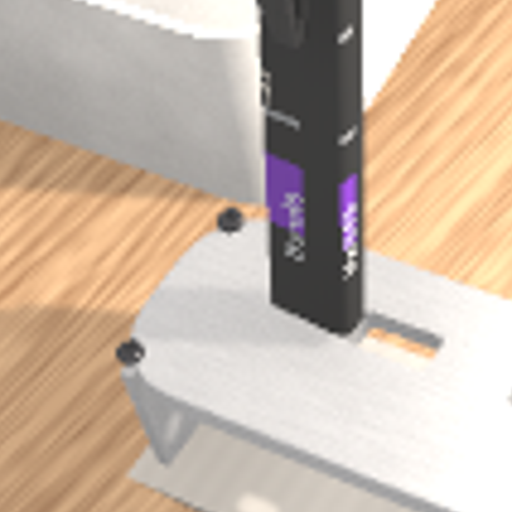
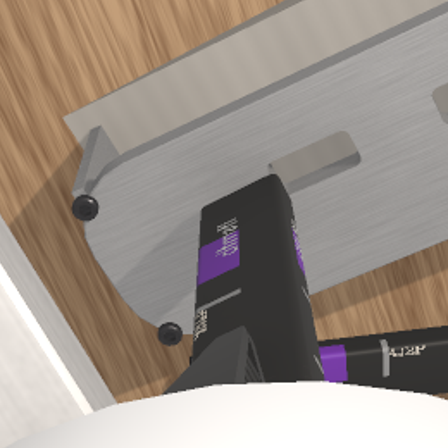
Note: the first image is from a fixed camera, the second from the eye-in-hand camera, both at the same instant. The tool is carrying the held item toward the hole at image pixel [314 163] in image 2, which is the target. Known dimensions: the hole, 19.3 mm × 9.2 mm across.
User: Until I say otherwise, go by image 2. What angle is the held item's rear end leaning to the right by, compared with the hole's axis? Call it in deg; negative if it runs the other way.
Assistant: 2.1
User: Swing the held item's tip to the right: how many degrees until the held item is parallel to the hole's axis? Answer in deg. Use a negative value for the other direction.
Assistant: 2.1
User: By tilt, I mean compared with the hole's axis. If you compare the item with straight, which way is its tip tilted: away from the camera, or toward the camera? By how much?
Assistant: Away from the camera, 11.0 degrees
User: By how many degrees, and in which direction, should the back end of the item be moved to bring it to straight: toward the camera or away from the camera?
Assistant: 11.0°, away from the camera
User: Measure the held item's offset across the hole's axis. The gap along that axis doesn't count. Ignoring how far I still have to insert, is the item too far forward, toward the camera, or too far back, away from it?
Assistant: It's too far back.
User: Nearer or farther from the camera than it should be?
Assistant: farther
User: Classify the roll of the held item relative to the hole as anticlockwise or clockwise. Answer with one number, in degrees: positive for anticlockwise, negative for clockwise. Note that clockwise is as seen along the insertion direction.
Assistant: -0.2
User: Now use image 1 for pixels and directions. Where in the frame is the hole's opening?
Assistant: [394, 340]
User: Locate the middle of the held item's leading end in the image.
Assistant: [318, 309]
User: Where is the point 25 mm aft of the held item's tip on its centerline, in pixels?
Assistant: [315, 223]
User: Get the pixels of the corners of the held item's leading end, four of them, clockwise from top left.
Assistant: [292, 280], [366, 314], [345, 338], [271, 304]
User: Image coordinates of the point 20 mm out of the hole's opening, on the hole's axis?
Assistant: [377, 278]
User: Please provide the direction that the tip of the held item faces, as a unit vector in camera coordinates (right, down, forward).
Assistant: [0.03, 0.74, 0.68]
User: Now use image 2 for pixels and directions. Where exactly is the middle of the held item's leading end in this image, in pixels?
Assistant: [246, 206]
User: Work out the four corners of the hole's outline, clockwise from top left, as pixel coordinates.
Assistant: [264, 164], [346, 128], [363, 162], [283, 197]
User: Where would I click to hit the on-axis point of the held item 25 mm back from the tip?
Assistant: [248, 247]
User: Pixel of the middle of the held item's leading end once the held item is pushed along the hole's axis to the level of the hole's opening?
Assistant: [246, 199]
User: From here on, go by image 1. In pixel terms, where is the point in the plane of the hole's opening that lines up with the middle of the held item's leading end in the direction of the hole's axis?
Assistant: [321, 318]
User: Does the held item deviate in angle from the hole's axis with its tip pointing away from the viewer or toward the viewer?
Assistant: Toward
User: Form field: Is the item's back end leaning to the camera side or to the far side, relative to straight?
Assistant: The back end leans 2.0° to the far side.
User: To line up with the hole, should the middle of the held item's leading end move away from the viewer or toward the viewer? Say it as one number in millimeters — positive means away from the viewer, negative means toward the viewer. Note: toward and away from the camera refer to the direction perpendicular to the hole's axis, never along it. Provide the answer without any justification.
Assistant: -11.1
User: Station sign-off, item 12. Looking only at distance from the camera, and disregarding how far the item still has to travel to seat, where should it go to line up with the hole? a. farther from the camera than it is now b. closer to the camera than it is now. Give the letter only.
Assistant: b
